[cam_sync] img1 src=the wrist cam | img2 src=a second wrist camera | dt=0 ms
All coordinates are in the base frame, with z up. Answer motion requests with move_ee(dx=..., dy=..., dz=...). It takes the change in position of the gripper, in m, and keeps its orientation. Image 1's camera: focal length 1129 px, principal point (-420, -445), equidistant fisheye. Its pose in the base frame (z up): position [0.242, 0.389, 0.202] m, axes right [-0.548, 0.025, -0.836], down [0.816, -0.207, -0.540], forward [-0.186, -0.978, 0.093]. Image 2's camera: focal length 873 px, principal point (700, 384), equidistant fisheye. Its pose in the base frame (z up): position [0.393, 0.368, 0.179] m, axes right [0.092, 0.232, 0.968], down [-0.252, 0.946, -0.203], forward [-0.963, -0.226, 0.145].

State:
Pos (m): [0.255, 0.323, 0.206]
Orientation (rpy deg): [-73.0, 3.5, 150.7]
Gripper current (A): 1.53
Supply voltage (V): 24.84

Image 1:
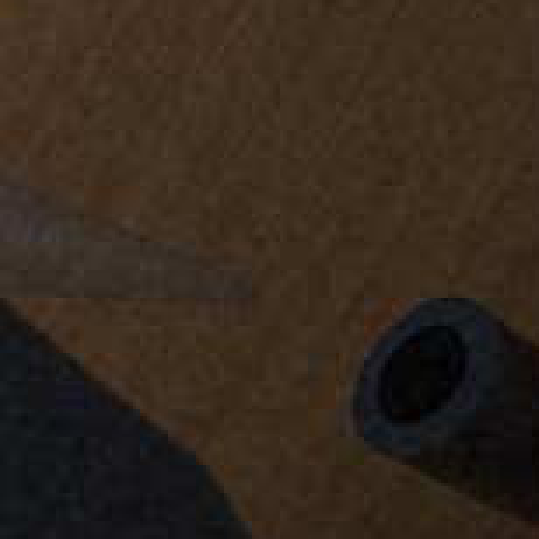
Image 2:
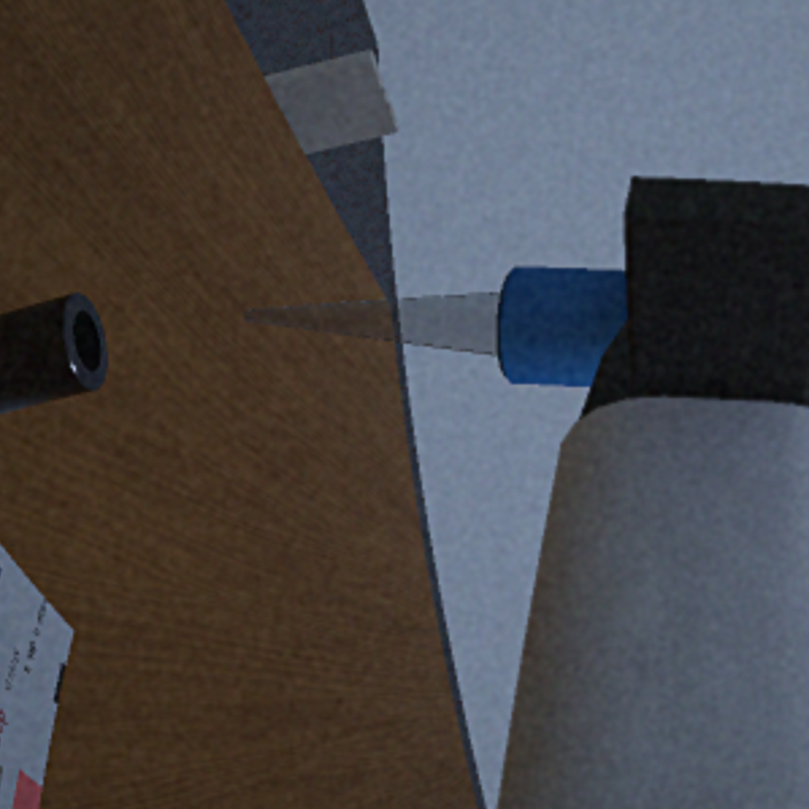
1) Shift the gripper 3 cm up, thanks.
move_ee(dx=0.000, dy=0.000, dz=0.030)
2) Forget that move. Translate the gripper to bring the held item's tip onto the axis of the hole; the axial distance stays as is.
move_ee(dx=-0.002, dy=-0.004, dz=0.000)
